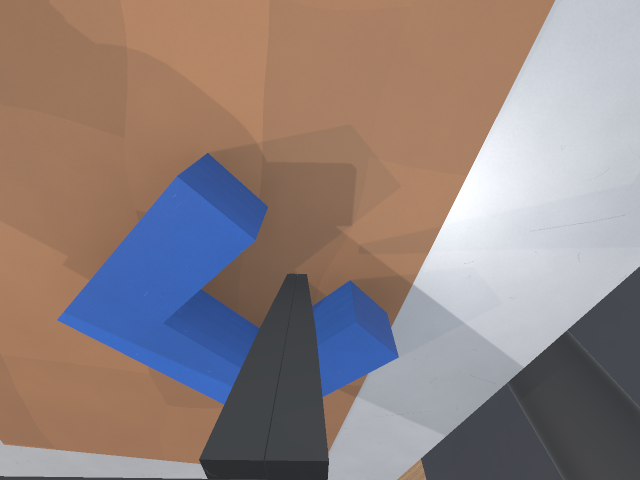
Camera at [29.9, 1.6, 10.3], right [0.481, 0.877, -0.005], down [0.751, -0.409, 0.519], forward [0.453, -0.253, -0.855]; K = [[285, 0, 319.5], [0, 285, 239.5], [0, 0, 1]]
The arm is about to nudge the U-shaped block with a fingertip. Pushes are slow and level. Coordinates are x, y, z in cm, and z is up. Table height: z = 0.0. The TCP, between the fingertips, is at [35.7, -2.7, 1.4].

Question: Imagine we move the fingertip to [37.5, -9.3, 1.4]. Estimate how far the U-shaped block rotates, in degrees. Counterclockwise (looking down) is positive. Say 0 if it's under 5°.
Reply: 0
